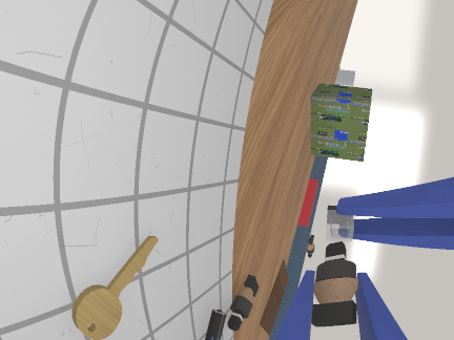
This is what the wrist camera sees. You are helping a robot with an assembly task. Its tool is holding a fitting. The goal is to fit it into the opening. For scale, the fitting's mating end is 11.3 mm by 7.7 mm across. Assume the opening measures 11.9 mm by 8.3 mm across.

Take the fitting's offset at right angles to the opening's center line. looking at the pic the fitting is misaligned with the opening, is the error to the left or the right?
to the left
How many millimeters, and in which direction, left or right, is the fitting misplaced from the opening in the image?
1.7 mm, left
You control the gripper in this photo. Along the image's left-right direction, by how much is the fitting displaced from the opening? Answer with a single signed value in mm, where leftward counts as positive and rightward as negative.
+1.7 mm
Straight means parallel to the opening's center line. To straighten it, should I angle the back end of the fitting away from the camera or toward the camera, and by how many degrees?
Toward the camera, 11 degrees
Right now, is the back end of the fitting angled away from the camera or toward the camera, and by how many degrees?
Away from the camera, 11 degrees
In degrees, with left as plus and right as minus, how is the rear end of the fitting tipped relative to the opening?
+3°
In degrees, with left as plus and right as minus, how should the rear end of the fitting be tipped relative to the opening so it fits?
-3°
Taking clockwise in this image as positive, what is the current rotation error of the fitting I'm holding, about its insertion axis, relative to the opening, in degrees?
-25°
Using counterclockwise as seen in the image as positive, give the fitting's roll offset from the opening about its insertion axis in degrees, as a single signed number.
25
